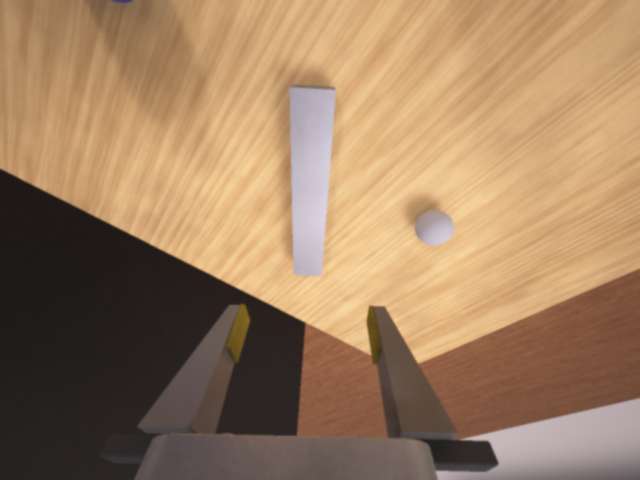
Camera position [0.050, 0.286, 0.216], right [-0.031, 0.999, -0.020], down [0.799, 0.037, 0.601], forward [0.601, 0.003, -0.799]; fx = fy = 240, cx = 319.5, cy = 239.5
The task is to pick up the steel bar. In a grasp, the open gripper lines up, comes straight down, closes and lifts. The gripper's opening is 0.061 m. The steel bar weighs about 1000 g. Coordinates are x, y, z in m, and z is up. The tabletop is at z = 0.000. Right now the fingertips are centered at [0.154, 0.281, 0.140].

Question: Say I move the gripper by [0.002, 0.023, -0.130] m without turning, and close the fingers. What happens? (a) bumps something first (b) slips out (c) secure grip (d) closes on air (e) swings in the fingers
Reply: a

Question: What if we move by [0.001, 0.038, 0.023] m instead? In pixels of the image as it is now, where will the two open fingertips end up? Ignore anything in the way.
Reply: [321, 360] and [462, 362]

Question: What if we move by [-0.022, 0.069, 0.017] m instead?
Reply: [399, 319] and [554, 321]

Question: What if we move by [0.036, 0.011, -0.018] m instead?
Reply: [280, 323] and [372, 324]

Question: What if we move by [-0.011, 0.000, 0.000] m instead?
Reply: [245, 297] and [371, 298]

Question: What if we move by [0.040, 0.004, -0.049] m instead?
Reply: [277, 290] and [356, 291]

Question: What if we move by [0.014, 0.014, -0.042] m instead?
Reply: [286, 273] and [375, 273]

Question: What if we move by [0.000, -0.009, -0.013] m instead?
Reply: [238, 292] and [348, 293]
